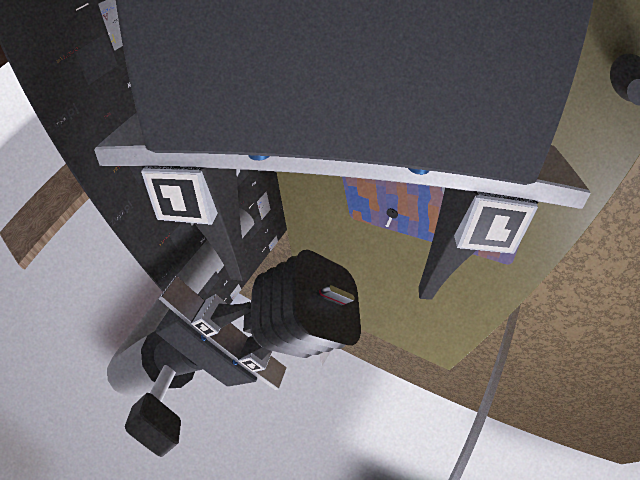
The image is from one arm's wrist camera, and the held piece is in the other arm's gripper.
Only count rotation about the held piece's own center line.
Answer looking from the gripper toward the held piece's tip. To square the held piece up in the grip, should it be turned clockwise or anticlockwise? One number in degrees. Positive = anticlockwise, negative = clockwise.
24
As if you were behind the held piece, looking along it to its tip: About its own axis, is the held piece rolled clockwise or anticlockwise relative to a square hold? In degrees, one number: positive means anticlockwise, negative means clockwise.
-24
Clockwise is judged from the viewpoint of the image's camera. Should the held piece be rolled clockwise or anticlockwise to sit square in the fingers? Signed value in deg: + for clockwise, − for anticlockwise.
24
